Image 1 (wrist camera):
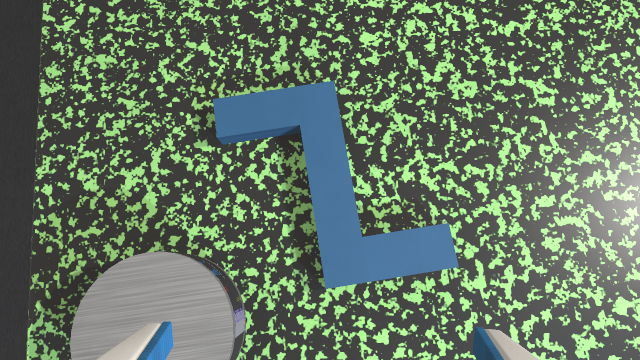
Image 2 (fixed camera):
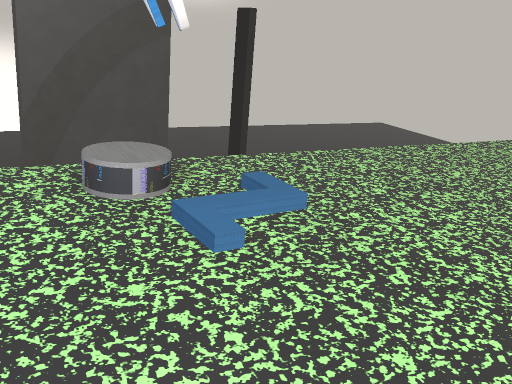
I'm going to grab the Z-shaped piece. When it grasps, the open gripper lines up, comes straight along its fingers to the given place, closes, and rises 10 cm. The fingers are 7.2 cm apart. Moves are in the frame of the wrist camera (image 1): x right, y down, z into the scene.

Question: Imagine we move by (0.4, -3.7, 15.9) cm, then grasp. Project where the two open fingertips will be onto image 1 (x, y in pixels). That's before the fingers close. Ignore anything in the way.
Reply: (270, 179) and (384, 181)

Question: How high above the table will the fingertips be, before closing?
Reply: 0.7 cm

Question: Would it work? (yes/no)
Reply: yes

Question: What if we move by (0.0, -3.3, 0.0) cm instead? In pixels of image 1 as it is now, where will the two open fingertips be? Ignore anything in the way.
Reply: (173, 194) and (472, 199)

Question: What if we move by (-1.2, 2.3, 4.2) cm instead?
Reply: (181, 353) and (391, 357)

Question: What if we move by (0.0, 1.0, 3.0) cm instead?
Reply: (207, 330) and (436, 334)
